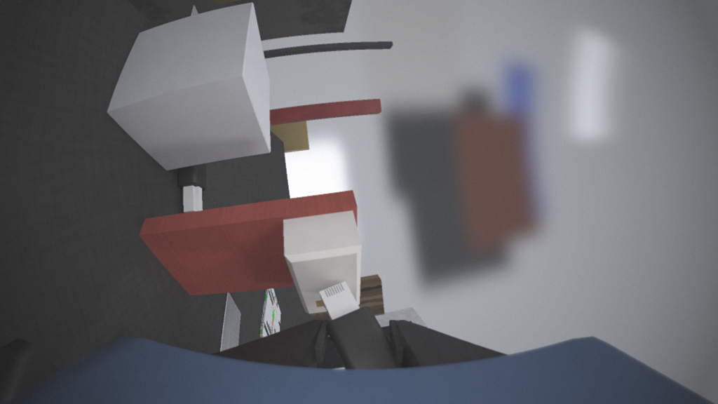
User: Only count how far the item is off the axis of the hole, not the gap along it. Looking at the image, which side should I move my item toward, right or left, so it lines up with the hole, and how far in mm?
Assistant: Left, 2.5 mm
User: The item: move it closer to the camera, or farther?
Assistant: Farther
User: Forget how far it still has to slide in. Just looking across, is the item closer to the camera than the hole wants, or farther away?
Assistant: closer
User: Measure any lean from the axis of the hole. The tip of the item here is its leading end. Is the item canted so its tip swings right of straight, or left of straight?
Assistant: Left
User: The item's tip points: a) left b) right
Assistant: a
